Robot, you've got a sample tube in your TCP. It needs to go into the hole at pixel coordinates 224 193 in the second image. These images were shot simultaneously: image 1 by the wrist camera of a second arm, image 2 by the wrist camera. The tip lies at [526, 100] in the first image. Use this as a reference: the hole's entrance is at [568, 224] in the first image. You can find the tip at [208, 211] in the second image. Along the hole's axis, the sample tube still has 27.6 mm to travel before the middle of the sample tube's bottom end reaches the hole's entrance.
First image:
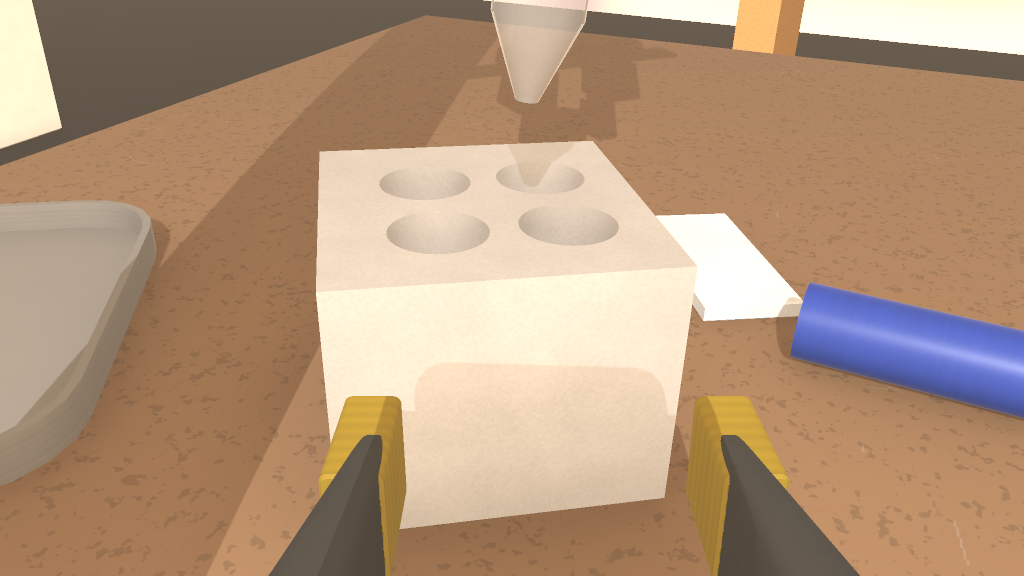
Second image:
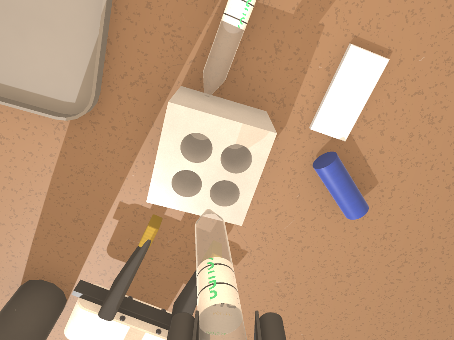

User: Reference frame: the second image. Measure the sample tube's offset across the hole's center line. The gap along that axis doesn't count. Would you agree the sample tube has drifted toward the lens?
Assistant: Yes

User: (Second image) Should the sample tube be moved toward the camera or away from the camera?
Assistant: away from the camera

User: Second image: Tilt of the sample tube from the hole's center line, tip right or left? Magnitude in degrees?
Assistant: Left, 7°

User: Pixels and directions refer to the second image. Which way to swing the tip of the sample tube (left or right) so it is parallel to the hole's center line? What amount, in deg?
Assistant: Right, 7°

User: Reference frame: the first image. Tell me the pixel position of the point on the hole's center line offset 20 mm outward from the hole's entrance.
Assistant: [573, 134]

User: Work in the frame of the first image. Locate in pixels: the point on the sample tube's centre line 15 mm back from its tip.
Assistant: [537, 21]

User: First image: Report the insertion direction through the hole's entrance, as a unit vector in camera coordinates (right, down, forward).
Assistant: [-0.02, 0.88, 0.48]

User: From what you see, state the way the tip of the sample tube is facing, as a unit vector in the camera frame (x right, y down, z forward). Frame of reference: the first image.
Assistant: [-0.13, 0.89, 0.43]

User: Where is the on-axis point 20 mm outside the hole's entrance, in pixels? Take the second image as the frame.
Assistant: [224, 208]

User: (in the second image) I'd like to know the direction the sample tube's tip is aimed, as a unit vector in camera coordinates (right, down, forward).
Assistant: [-0.11, -0.42, 0.90]

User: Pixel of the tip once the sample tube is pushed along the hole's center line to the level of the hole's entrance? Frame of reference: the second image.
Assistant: [210, 191]

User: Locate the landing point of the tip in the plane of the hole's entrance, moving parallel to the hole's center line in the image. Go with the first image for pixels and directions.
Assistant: [522, 228]

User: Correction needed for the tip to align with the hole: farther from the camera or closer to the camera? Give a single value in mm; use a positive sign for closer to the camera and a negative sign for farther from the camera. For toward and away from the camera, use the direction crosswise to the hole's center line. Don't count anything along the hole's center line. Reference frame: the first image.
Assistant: -3

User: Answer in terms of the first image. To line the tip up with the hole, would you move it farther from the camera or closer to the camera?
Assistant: Farther
